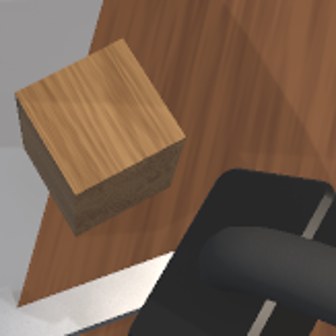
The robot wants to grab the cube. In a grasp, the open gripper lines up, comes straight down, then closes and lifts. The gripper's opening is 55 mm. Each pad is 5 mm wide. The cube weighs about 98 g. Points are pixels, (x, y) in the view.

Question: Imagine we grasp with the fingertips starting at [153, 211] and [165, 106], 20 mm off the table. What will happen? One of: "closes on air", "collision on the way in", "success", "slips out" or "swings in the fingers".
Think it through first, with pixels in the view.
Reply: Way in: clear.
The fingers overlap it by 34 mm from their tips.
They meet a corner or a slope.
That's too steep for friction to hold.
Answer: slips out
